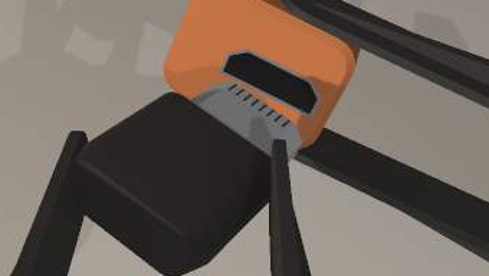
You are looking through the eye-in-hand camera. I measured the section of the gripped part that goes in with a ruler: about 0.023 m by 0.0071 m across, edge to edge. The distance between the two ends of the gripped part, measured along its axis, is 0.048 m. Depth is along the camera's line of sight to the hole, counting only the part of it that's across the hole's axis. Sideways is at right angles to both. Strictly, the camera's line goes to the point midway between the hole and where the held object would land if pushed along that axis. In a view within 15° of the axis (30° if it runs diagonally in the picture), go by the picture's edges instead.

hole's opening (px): (272,80)
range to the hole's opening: 20.2 cm
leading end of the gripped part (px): (257,114)
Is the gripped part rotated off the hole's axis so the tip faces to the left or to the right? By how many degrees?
15° right
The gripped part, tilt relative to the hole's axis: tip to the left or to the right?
right
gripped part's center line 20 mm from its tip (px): (210,151)
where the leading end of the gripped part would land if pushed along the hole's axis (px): (278,70)
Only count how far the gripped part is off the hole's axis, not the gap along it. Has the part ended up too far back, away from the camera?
No
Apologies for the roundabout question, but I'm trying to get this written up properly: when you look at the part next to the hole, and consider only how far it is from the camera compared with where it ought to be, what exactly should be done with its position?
Move it farther from the camera
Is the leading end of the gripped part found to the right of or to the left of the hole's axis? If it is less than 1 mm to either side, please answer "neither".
neither
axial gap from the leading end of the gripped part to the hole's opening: 24 mm
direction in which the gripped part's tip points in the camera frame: [0.48, -0.32, 0.81]
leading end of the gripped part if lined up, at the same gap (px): (250,124)
